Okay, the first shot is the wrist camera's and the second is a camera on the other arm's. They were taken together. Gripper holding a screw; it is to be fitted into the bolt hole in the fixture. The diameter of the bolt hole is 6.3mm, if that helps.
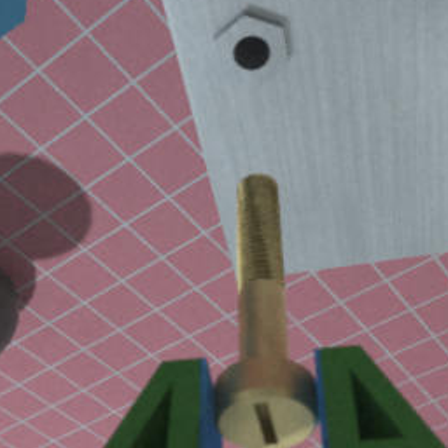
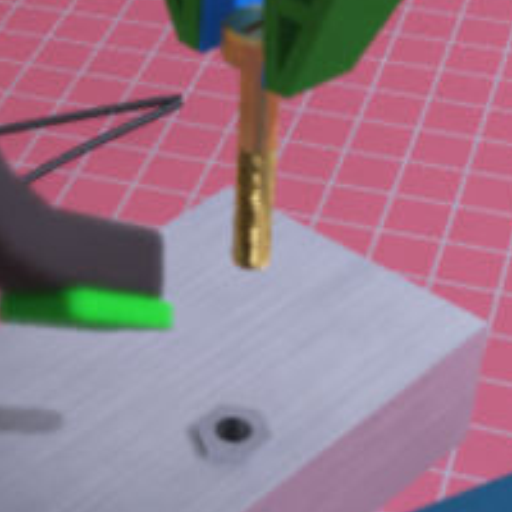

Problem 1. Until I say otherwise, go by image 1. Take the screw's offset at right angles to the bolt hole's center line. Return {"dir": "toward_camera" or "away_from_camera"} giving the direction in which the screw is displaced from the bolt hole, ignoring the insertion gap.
{"dir": "away_from_camera"}

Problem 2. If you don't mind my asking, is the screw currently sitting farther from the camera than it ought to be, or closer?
farther

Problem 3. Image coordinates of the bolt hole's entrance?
(251, 53)

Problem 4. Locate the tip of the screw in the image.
(257, 189)

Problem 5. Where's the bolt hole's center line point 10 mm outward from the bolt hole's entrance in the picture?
(252, 85)

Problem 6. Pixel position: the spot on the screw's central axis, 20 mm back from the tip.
(261, 289)

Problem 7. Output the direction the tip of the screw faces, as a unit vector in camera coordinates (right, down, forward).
[0.01, -0.74, 0.67]

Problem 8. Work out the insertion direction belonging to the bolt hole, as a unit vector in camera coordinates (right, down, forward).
[0.01, -0.74, 0.67]

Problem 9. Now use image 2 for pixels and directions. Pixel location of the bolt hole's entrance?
(233, 429)

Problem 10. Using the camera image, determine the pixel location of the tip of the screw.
(250, 259)

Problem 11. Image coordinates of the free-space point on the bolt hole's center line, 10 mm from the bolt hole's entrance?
(235, 384)

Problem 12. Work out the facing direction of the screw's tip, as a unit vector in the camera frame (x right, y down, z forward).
[0.03, 0.74, 0.67]

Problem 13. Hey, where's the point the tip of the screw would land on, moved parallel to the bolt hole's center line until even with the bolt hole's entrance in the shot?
(241, 424)

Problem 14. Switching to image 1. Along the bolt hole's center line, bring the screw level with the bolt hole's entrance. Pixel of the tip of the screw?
(252, 64)

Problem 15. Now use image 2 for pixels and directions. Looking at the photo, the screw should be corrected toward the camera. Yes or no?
Yes

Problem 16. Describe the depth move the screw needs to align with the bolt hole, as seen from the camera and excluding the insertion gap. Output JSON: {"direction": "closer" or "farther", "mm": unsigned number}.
{"direction": "closer", "mm": 1.4}
